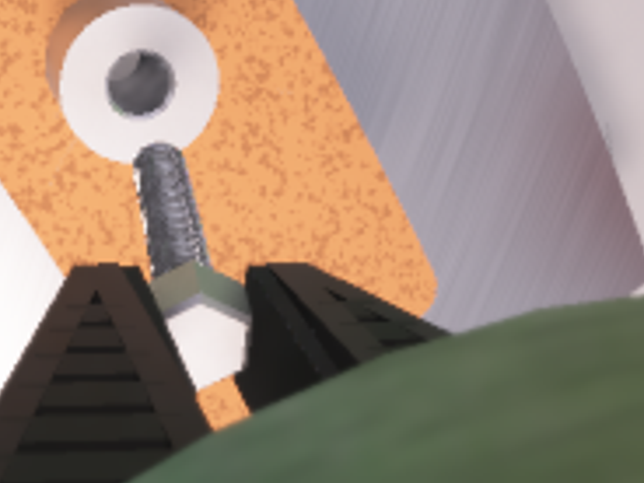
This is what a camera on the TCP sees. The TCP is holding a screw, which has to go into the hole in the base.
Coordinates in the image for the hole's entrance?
(140, 85)

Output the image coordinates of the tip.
(159, 164)

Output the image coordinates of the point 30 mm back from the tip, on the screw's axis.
(194, 333)

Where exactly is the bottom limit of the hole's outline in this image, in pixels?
(138, 116)

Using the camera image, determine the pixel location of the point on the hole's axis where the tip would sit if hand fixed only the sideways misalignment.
(162, 110)

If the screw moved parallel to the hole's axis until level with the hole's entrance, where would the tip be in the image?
(137, 135)

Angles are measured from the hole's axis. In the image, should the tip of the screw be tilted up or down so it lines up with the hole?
down

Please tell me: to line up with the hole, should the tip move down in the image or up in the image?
up

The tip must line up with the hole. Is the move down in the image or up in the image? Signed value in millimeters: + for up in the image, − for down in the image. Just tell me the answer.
+6.0

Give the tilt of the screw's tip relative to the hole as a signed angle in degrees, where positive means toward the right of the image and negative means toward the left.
+5°

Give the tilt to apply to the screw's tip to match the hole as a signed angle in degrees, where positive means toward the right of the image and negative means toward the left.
-5°

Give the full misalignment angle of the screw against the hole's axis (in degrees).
13°
